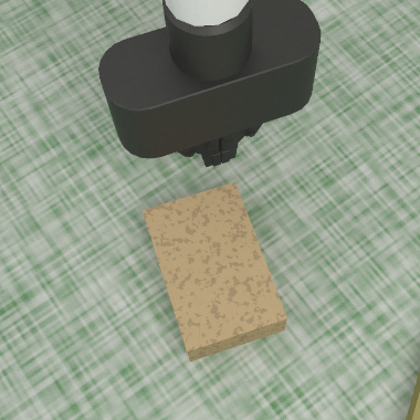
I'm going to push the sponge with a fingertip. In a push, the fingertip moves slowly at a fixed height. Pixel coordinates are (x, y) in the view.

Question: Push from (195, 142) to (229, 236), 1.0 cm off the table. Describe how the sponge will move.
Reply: It slides, and turns clockwise by about 10° (seen from above).

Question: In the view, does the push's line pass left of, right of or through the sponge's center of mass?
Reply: Right of it

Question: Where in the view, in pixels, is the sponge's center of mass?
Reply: (213, 270)
